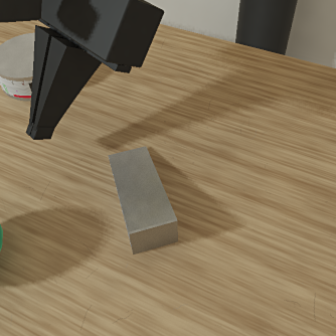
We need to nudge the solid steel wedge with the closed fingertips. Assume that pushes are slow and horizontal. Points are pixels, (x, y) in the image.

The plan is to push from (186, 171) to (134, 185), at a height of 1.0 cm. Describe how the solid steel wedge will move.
It slides, and turns counterclockwise by about 30° (seen from above).

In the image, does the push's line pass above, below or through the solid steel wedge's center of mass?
Above it

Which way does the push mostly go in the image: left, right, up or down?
left
